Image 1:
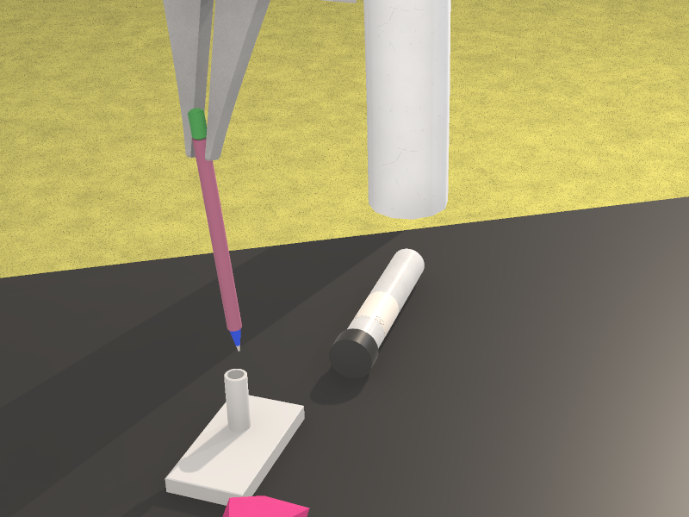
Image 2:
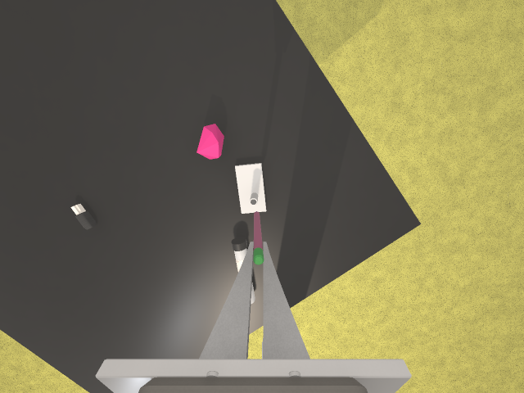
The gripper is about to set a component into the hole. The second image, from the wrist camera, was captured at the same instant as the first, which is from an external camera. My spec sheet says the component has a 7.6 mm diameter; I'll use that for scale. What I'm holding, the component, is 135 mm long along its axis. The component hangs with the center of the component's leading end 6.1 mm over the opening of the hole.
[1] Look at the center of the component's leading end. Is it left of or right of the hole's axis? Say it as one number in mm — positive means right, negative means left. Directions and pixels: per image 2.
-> 6
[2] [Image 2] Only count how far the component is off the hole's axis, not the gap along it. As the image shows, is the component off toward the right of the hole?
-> Yes
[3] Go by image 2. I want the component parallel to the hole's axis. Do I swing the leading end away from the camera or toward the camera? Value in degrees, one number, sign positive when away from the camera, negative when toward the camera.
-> -5.5
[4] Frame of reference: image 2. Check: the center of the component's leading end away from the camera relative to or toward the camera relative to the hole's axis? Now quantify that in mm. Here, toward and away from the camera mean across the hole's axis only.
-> away, 11 mm
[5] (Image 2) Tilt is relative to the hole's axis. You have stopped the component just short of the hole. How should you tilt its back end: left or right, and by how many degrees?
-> Left, 1.9°
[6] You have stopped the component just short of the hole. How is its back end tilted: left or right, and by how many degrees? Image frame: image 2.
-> Right, 1.9°
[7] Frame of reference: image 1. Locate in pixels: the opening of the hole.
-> [235, 374]
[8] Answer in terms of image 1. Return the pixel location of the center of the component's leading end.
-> [239, 350]
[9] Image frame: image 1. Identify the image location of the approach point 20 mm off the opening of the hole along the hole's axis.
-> [233, 340]
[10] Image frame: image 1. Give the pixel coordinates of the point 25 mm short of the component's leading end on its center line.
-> [231, 310]
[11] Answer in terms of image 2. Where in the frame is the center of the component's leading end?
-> [256, 211]
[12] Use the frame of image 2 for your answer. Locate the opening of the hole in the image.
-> [253, 202]
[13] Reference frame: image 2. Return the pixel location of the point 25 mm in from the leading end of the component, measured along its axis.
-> [256, 216]
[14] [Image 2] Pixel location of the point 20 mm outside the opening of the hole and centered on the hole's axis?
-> [252, 206]
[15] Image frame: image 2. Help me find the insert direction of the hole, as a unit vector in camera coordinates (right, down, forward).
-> [0.00, -0.23, 0.97]
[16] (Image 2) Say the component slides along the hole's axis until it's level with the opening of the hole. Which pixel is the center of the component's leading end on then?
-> [256, 209]
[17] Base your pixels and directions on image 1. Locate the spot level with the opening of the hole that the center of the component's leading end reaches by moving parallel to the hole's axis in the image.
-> [239, 360]
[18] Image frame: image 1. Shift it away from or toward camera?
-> Toward
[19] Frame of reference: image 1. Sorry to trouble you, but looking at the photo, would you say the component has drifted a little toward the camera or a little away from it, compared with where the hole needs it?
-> away
